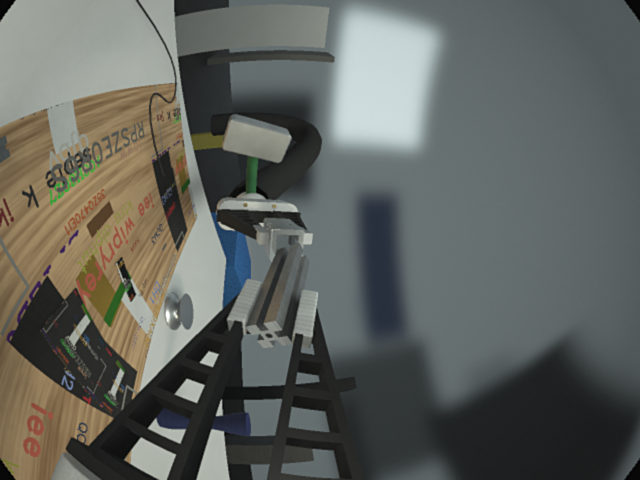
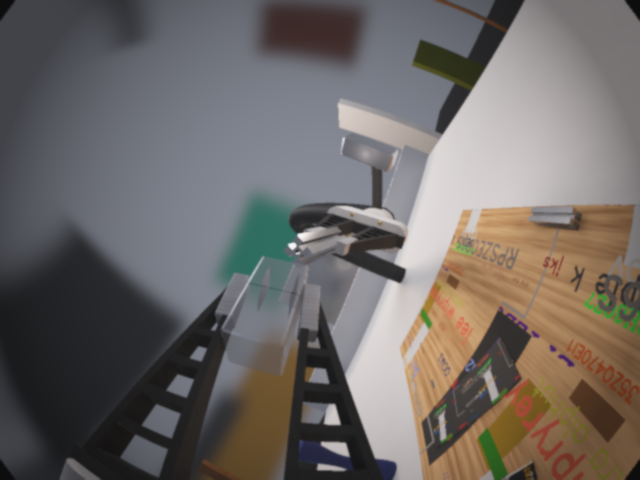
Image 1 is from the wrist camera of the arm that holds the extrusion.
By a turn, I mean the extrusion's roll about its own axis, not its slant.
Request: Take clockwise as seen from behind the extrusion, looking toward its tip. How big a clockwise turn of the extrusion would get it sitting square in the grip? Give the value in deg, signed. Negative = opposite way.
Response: 31.4
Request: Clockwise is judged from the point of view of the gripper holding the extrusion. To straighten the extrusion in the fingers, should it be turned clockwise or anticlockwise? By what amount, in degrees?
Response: 31.4° clockwise
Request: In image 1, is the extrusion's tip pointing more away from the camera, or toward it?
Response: Away
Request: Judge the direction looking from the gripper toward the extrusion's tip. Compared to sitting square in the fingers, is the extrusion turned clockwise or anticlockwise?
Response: Anticlockwise
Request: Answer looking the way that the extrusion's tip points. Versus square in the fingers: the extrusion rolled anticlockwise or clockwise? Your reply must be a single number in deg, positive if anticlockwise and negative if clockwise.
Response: 31.4
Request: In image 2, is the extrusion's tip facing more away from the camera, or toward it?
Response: Toward
